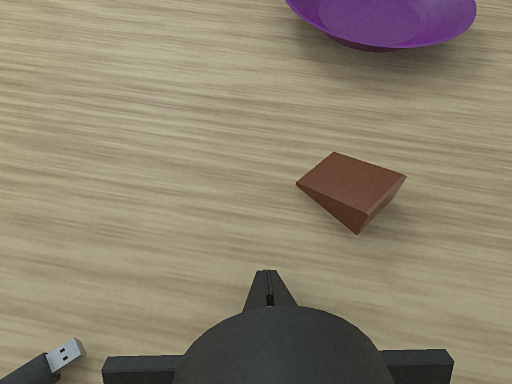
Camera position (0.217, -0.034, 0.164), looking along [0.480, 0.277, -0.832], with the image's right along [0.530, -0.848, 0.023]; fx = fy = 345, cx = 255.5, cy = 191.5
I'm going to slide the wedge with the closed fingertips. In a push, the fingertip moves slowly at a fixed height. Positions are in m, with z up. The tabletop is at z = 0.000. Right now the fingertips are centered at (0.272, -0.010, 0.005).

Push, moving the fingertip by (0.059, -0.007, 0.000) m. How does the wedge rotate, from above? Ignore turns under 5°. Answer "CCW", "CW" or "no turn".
CW
